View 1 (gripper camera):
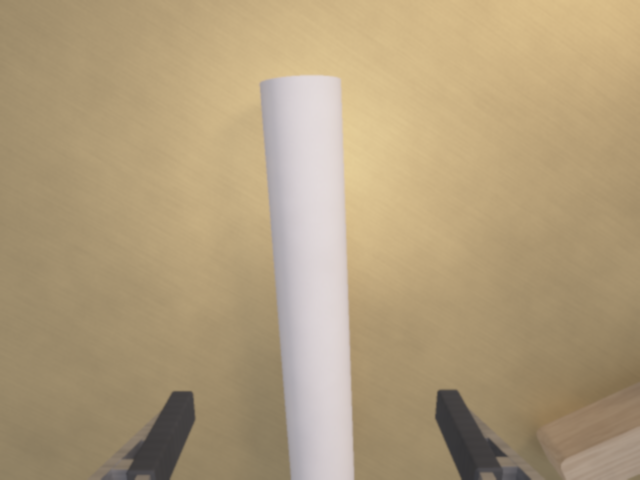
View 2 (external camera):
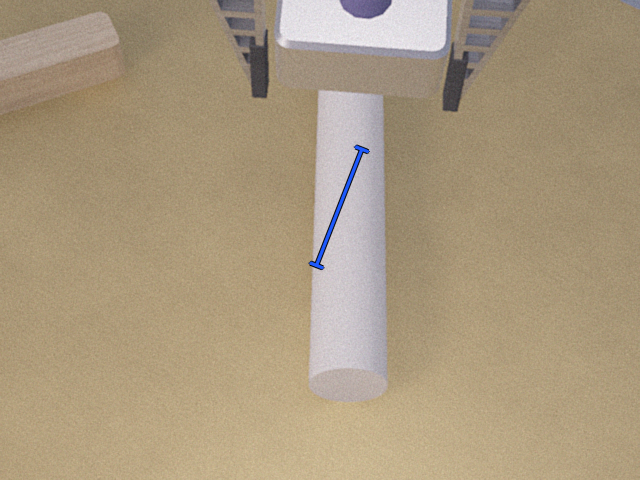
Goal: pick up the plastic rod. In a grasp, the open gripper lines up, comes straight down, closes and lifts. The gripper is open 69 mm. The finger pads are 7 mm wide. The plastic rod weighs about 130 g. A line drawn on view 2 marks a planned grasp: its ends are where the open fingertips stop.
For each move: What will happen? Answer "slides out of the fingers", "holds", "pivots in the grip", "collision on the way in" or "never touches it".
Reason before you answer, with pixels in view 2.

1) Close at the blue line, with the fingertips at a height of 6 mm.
Open fingertips: [316, 265] and [361, 149]
Way in: a finger hits the plastic rod at [356, 110].
Answer: collision on the way in
